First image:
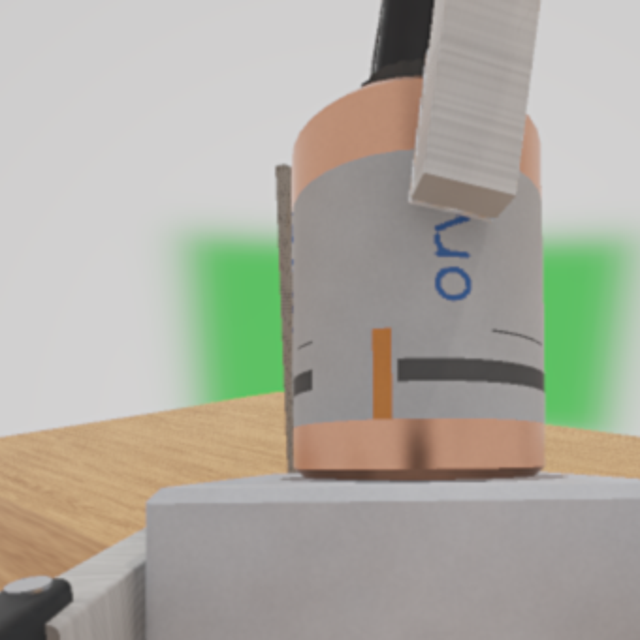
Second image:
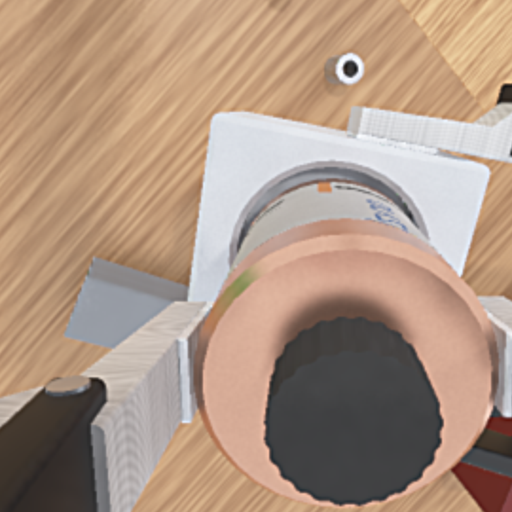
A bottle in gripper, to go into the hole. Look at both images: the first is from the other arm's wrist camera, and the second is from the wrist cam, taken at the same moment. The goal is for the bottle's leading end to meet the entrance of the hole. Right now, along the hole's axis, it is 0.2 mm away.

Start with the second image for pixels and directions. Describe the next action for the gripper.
It's lined up and straight, so push it straight in.
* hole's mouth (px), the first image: [421, 476]
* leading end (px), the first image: [417, 475]
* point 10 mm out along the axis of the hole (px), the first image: [420, 431]
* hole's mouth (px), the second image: [330, 262]
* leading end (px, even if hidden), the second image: [330, 265]
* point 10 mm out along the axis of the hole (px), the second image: [331, 273]
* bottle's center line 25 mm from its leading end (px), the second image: [334, 295]
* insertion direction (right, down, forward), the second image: [-0.02, -0.27, 0.96]
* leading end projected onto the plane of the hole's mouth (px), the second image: [330, 265]
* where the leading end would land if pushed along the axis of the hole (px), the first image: [417, 476]
